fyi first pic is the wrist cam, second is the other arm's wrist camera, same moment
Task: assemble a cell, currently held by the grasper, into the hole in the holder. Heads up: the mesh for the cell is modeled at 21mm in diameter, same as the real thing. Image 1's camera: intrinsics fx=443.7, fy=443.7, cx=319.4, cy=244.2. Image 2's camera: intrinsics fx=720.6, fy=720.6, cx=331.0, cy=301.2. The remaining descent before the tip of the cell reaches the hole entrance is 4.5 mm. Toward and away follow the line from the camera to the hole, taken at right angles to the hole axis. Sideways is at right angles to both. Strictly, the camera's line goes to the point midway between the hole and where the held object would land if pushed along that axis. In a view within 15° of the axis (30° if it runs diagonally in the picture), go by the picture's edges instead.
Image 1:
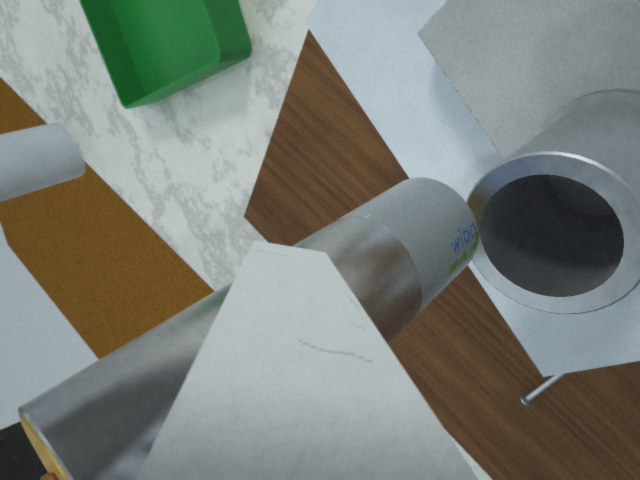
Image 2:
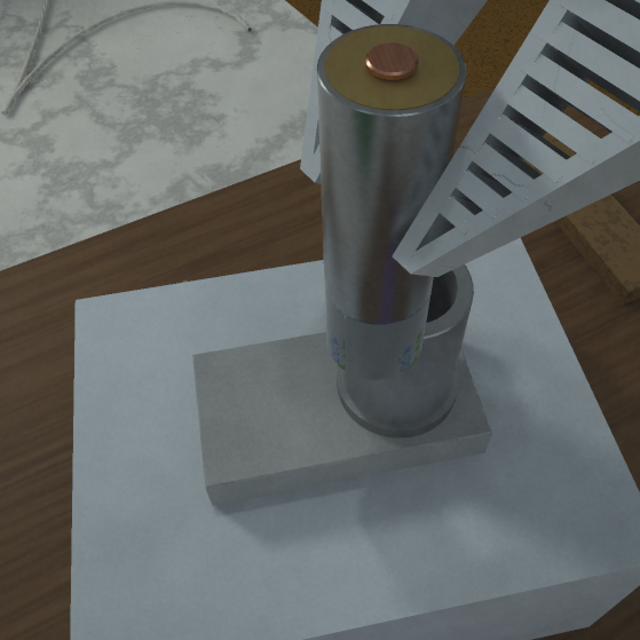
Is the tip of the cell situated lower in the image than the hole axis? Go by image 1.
No
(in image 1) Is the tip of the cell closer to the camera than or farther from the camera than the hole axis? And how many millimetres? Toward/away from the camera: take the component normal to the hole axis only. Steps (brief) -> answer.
Image 1: tip at (427,227), hole at (544,238)
Image 2: tip at (374,338), hole at (408,284)
Let g be the gap along the axis, d the offset away from image 1's camera, and s the offset downward in image 1
s ≈ -16.1 mm
In image 1 it looks 10.3 mm out along the axis: 0.48 g + 0.86 d + 0.17 s = 10.3
In image 2 it looks -12.7 mm out along the axis: 0.61 g - 0.65 d + 0.45 s = -12.7
Solving: g = 4.5 mm, d = 12.6 mm
=> 12.6 mm farther
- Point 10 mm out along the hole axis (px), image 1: (525,262)
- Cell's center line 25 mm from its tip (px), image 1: (352,285)
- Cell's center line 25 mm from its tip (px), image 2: (378,267)
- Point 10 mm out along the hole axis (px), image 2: (411,257)
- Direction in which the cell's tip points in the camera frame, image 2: [0.01, 0.59, 0.81]
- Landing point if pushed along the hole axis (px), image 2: (373,350)
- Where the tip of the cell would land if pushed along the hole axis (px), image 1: (438,219)
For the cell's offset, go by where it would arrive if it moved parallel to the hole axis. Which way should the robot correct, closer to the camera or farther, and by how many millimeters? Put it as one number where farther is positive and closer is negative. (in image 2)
+19.4 mm
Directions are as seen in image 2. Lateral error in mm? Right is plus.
-6.6 mm
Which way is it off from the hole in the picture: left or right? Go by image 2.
Left
